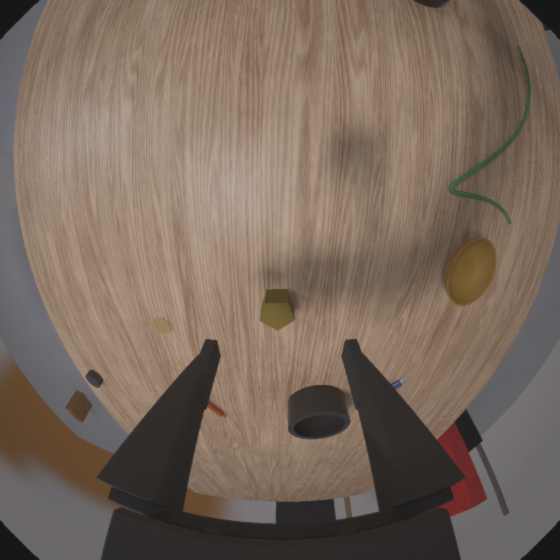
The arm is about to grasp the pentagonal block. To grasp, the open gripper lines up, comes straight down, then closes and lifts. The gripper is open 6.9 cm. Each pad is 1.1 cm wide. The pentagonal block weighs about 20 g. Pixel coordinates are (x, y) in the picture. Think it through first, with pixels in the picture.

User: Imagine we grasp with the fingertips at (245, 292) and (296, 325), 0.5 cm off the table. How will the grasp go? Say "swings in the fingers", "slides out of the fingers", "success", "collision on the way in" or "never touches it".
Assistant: Way in: clear.
The fingers overlap it by 2.2 cm from their tips.
Width at the pads: 2.8 cm
Once gripped, the pads press on it about 20° from head-on.
Weight: about 20 g
Center of mass: (277, 308), 1.1 cm horizontally from the middle of where it's gripped
The pads can hold that.
Answer: success
